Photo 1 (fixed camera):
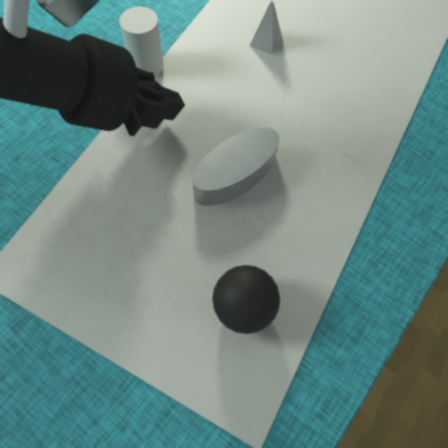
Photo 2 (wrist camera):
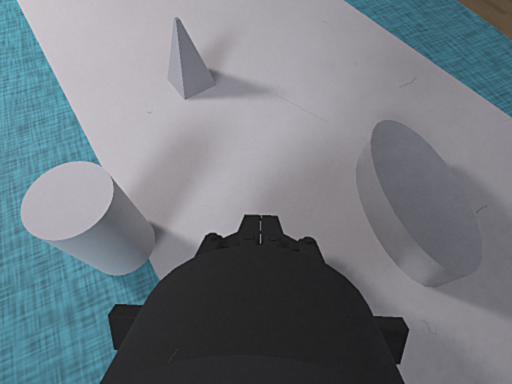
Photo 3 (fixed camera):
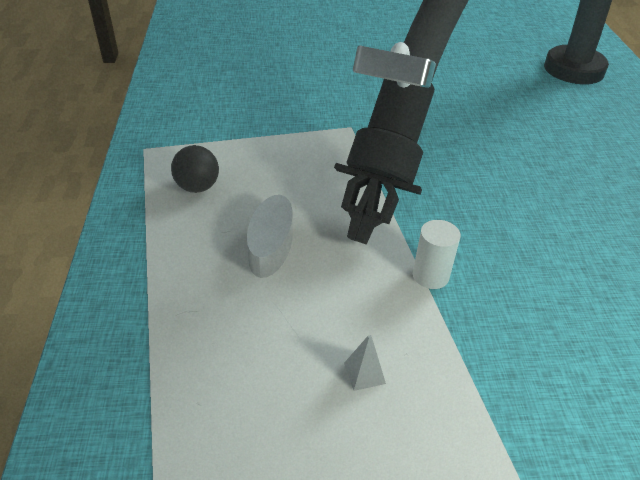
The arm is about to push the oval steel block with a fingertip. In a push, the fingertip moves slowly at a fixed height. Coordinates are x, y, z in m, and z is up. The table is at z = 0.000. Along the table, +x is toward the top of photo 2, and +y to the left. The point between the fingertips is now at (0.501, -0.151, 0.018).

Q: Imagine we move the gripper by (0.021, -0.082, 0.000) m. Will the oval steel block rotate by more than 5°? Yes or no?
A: No

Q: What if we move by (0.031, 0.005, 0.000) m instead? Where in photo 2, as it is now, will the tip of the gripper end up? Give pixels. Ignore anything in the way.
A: (250, 183)
